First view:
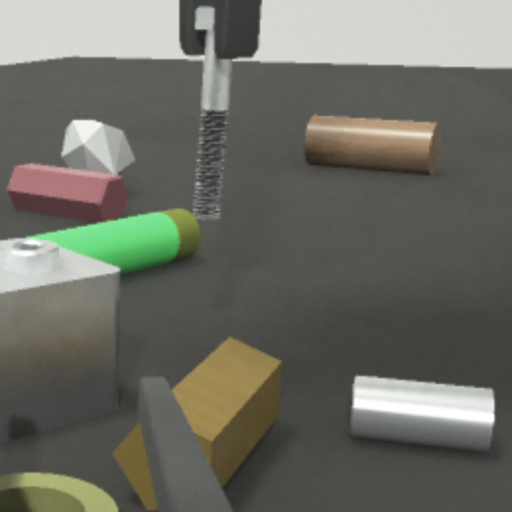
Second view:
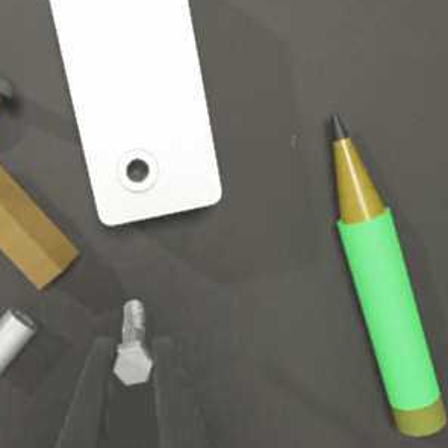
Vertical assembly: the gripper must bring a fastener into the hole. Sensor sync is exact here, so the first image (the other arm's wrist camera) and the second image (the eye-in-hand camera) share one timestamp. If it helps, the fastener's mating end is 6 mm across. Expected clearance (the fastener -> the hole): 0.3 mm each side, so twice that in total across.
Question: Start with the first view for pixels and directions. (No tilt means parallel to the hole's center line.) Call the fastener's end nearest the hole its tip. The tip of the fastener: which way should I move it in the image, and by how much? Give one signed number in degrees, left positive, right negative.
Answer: -2°

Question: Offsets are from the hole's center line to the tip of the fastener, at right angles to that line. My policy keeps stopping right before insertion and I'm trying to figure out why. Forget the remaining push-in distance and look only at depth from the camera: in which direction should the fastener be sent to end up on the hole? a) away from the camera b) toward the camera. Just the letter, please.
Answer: b

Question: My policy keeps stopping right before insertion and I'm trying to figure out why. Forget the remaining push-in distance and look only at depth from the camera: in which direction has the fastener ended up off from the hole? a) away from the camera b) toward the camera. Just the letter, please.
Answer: a
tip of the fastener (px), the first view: (206, 217)
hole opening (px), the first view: (29, 245)
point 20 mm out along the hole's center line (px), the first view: (28, 147)
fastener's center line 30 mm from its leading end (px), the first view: (217, 76)
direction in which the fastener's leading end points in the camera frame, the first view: [-0.04, 0.96, 0.27]
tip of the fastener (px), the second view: (134, 309)
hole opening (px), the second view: (137, 170)
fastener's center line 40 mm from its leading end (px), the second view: (133, 361)
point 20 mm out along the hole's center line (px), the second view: (137, 177)
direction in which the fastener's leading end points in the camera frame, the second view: [0.01, -0.28, 0.96]
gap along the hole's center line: 2.9 mm
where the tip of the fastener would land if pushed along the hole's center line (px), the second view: (134, 306)
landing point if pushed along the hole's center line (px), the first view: (205, 230)
